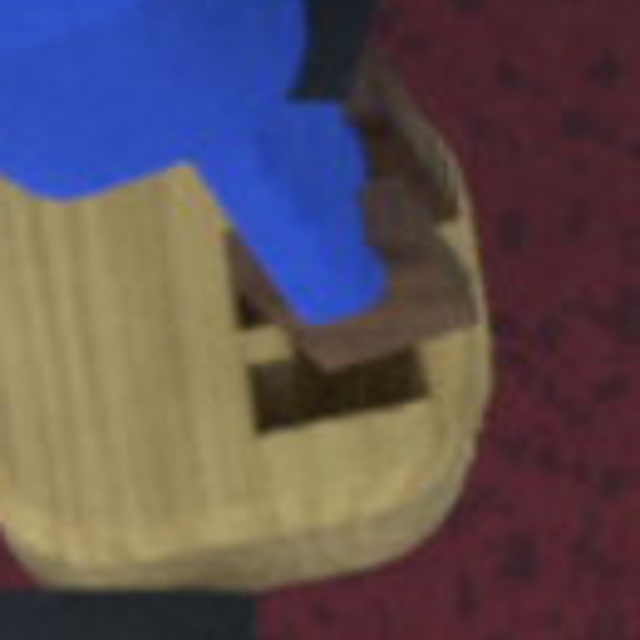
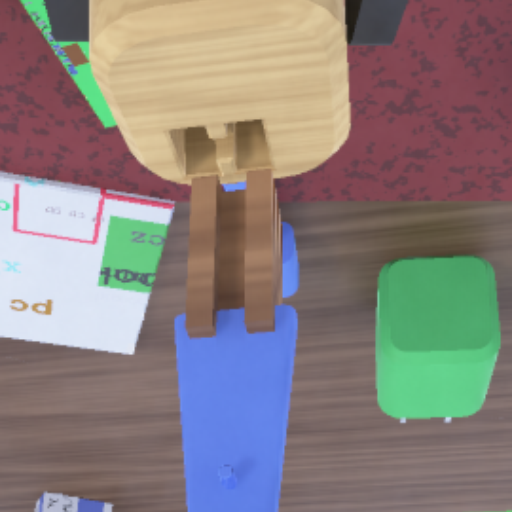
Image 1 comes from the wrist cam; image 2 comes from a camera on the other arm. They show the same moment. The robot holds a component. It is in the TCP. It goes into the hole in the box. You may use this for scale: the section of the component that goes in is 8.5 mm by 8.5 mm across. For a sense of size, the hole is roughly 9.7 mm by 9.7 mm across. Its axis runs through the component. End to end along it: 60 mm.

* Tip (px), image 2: (238, 199)
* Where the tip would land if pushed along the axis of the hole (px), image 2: (237, 166)
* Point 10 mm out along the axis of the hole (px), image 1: (331, 270)
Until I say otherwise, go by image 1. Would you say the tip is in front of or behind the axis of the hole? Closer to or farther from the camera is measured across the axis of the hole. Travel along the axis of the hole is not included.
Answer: Behind
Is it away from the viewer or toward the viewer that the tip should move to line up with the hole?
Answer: Toward
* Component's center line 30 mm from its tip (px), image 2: (233, 444)
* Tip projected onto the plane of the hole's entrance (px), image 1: (388, 293)
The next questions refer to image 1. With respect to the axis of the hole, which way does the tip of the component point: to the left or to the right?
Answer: Right
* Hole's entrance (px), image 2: (221, 151)
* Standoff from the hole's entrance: 4 mm
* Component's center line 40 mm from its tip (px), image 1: (169, 14)
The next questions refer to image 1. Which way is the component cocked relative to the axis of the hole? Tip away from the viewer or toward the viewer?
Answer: Away
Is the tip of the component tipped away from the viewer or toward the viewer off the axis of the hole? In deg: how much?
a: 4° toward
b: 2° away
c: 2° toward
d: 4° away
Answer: d
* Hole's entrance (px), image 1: (329, 328)
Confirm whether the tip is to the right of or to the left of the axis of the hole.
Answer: Right
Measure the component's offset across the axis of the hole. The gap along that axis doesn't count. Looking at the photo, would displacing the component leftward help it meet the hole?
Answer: Yes
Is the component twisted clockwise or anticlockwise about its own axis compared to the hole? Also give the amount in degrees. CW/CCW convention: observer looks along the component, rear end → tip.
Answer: Anticlockwise, 1°
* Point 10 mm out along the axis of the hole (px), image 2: (223, 239)
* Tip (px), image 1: (390, 271)
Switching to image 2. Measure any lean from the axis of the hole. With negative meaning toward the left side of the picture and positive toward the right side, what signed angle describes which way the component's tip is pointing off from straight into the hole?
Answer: +2°
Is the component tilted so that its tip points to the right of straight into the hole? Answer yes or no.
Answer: yes
